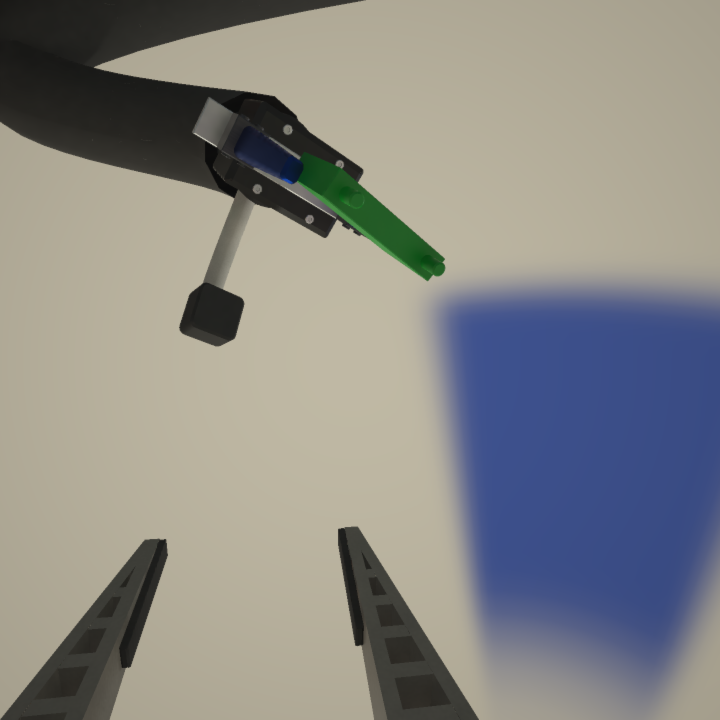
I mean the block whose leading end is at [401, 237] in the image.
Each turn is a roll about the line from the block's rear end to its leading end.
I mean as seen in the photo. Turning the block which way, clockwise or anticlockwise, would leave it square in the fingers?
anticlockwise
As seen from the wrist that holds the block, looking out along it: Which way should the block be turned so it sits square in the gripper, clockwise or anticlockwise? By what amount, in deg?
6.7° clockwise
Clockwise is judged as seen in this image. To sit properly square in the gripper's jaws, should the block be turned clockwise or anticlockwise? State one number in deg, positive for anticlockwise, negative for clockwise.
6.7
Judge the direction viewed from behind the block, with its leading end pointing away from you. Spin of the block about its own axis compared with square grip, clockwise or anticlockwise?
anticlockwise
